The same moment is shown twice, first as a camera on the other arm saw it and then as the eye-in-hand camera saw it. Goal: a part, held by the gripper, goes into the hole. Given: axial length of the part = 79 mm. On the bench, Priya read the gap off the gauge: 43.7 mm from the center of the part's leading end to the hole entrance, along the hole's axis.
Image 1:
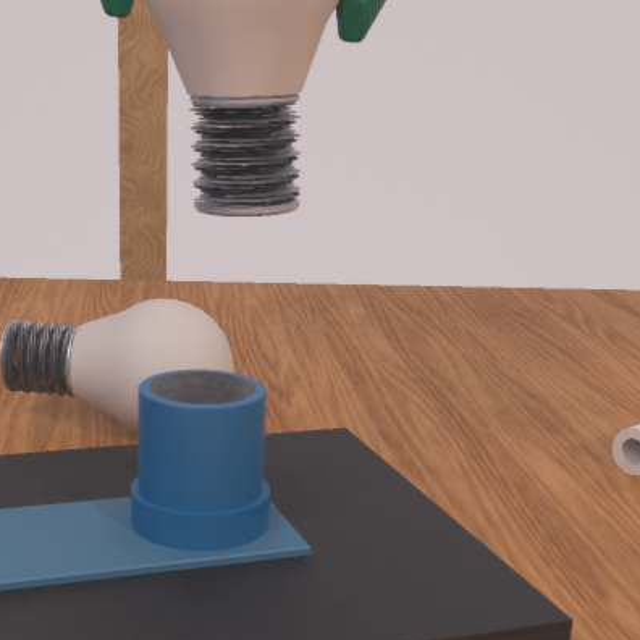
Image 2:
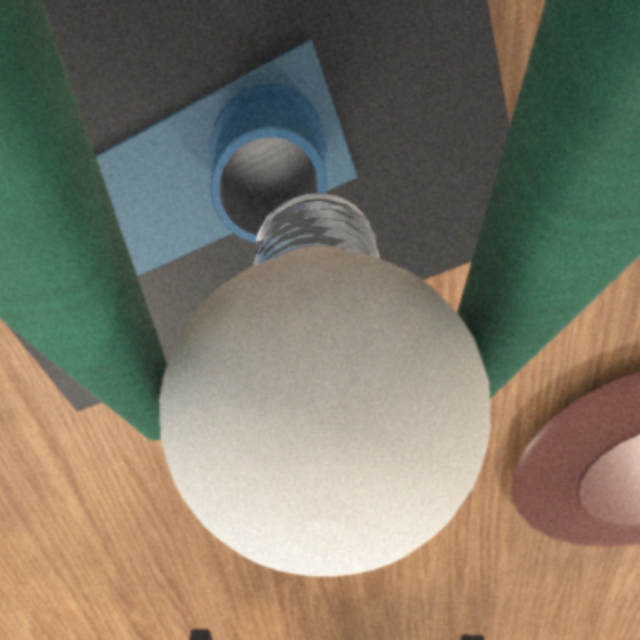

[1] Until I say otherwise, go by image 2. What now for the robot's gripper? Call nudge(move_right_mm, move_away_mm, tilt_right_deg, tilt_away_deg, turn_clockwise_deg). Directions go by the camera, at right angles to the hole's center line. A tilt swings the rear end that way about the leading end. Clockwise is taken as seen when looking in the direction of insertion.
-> nudge(-9.7, 2.1, 3, 0, 0)
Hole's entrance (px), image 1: (202, 387)
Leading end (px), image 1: (247, 208)
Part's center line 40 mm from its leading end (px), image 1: (242, 27)
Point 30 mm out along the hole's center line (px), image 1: (204, 266)
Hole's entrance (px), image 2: (268, 189)
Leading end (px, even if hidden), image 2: (314, 249)
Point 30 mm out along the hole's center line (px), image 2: (269, 236)
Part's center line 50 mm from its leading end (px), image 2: (317, 391)
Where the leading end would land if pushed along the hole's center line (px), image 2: (303, 176)
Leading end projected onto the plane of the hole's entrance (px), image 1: (241, 385)
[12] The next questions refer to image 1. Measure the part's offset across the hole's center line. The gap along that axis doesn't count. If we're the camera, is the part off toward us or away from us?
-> away from us
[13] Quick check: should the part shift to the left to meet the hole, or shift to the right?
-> It should shift to the left.
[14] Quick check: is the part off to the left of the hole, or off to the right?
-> It's off to the right.
